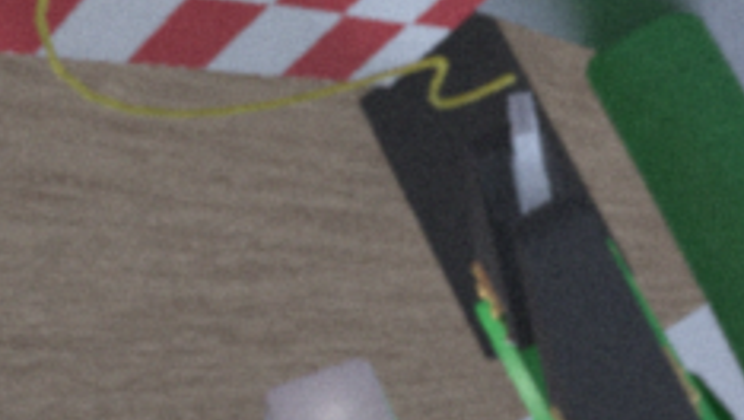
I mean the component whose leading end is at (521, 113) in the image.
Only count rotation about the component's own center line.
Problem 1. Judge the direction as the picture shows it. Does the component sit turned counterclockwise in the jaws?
No

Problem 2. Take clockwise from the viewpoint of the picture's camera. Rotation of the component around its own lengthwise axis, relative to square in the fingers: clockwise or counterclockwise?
Clockwise
